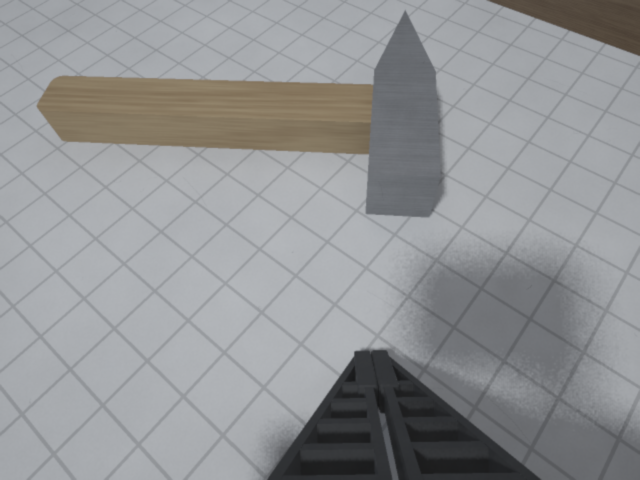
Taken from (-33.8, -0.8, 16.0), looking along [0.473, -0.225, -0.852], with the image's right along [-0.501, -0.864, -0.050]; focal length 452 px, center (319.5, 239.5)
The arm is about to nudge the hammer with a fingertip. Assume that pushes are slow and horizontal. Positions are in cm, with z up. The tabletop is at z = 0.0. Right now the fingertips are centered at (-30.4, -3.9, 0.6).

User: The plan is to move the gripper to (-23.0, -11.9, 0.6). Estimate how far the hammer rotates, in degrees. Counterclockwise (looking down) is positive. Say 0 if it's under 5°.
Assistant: 25

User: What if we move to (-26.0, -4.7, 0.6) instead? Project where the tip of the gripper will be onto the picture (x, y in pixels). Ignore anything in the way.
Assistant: (326, 255)
